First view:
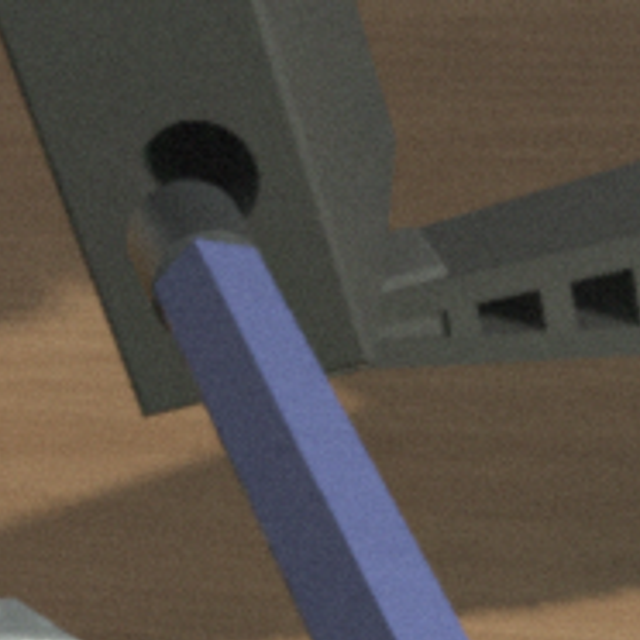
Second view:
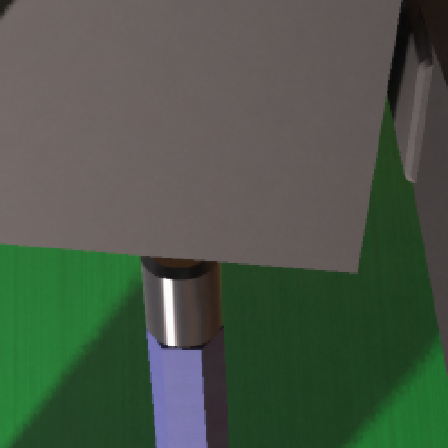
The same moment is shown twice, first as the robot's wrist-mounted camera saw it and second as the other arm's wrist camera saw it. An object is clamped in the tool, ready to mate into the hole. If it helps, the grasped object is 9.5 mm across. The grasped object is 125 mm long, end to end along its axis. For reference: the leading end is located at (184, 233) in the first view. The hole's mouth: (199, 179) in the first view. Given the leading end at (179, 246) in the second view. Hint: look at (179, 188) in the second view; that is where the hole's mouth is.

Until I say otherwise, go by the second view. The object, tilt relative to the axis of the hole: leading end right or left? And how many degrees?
left, 2°

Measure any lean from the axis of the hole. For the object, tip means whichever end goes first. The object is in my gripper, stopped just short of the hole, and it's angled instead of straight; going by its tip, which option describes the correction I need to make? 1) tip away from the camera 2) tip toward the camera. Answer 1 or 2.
2

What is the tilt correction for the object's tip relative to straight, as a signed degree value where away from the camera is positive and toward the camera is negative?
-16°

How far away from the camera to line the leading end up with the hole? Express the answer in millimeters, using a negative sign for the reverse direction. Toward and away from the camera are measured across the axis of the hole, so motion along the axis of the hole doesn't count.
-0.1
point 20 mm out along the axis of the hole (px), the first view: (175, 275)
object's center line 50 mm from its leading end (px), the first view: (324, 515)
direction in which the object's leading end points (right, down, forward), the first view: [-0.29, -0.59, 0.76]
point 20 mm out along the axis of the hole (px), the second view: (180, 285)
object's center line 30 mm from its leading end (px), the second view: (191, 425)
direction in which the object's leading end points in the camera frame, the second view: [-0.06, -0.84, -0.54]
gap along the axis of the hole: 11.7 mm
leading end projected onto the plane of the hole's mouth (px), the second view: (179, 187)
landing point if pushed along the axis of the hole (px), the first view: (197, 179)

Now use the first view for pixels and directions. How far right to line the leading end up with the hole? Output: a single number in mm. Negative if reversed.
0.1
